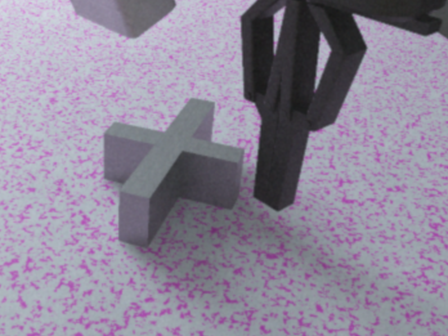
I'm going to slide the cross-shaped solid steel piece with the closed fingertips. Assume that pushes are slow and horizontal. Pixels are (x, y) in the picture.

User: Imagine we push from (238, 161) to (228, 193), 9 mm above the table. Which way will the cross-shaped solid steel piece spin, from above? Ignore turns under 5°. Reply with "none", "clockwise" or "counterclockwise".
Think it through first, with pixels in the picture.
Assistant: In the picture, it goes mostly down.
The center of mass is at (171, 164). Projected to the push's height, it's at (170, 175).
The push's line passes right of the center of mass.
Pushing down, right of the center of mass, turns it clockwise.
Answer: clockwise
